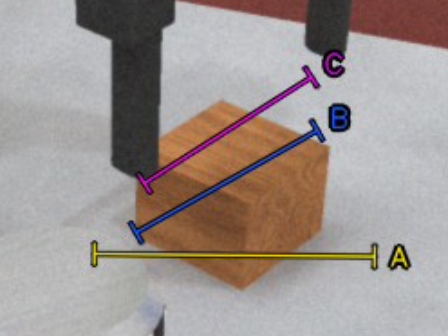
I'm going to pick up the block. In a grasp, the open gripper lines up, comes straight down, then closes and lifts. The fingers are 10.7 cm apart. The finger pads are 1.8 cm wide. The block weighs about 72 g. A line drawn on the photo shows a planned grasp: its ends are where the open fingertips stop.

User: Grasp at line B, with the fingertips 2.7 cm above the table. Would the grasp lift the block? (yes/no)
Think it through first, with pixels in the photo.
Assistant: Open fingertips: (136, 232) and (317, 130)
Way in: clear.
The fingers overlap it by 1.4 cm from their tips.
Width at the pads: 5.4 cm
Once gripped, the pads press on it about 5° from head-on.
Weight: about 72 g
Center of mass: (231, 192), 0.1 cm horizontally from the middle of where it's gripped
The pads can hold that.
Answer: yes
